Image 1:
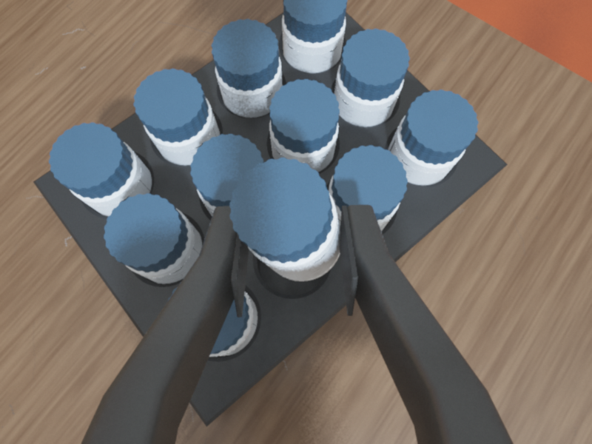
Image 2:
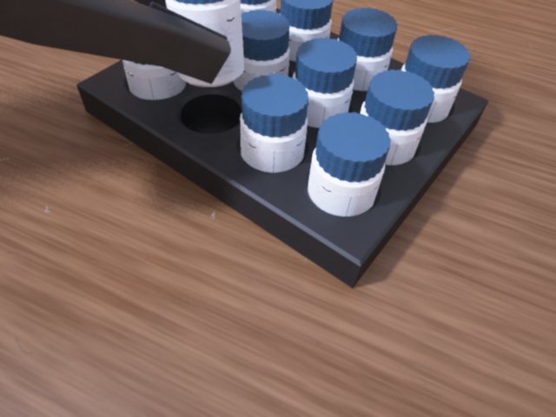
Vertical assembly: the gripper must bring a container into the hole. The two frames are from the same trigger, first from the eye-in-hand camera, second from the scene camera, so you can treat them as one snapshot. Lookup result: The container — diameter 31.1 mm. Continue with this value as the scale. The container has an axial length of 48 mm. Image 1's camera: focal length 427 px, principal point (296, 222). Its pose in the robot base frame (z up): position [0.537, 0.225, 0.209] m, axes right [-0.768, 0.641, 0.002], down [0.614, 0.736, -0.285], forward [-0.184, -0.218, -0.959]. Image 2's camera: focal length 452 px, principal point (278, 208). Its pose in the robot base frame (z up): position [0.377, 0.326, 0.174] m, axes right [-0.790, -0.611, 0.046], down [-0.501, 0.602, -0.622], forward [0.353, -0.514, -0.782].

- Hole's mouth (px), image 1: (292, 258)
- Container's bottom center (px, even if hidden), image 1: (302, 242)
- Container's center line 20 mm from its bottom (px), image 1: (294, 229)
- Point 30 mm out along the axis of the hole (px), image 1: (291, 243)
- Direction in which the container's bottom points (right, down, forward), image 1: [0.16, 0.27, 0.95]
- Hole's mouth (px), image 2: (211, 110)
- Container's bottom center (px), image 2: (211, 73)
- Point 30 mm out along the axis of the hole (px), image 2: (206, 60)
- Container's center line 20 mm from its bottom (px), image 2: (206, 30)
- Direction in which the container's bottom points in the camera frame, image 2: [0.00, 0.73, 0.68]
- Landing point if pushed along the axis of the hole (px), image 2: (214, 115)
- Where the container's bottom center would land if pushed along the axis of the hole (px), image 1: (301, 256)

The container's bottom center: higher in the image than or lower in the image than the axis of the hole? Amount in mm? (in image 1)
1.4 mm higher

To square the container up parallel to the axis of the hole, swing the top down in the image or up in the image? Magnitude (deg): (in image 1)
0.8° up

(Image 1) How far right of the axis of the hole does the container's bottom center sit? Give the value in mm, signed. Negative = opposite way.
4.3

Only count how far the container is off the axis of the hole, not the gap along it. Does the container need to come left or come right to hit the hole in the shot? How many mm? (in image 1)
Left, 4.3 mm

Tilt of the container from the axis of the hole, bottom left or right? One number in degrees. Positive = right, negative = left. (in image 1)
9.1

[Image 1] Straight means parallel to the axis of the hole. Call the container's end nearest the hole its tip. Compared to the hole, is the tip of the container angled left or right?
Right.
